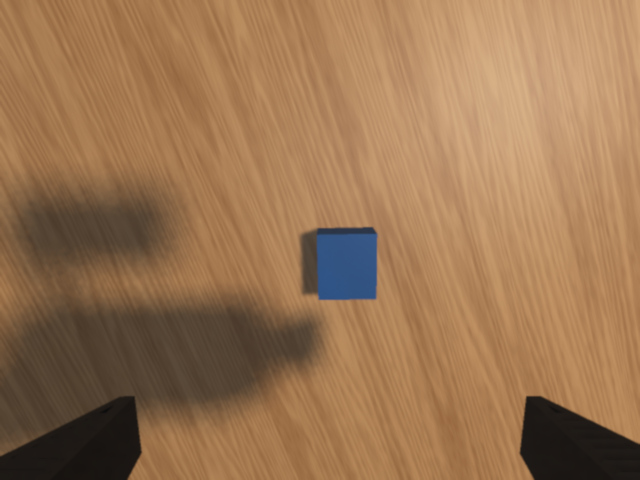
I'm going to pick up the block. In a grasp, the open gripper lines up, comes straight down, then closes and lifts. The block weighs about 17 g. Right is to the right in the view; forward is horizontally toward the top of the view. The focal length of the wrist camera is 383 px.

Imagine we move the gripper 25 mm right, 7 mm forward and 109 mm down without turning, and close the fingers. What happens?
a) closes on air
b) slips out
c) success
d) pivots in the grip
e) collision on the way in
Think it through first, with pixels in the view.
Open fingertips: [277, 277] and [470, 276]
Their height above the table: 6 mm
Way in: clear.
The fingers overlap it by 12 mm from their tips.
Width at the pads: 29 mm
Once gripped, the pads press on it head-on.
Weight: about 17 g
Center of mass: [346, 262], 11 mm horizontally from the middle of where it's gripped
The pads can hold that.
Answer: c

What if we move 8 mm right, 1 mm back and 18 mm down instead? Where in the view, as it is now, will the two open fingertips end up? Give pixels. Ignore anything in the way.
[188, 390] and [518, 390]
